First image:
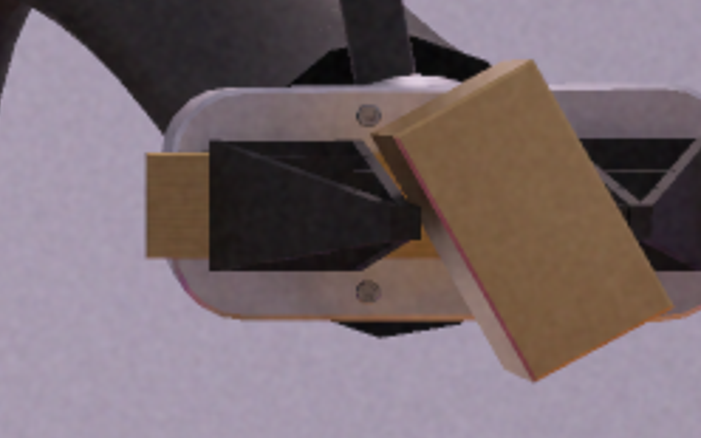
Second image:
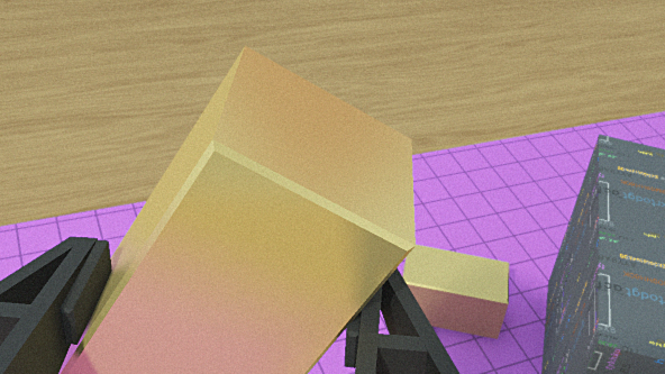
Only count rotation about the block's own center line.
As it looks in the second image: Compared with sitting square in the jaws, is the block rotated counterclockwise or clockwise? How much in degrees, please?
clockwise, 29 deg
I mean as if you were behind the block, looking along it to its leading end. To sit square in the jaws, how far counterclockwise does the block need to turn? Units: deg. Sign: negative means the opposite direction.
29
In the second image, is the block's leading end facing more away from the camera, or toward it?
away
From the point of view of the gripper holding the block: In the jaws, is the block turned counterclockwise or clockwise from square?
clockwise
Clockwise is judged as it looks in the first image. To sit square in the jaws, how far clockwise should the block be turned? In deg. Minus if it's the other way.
29
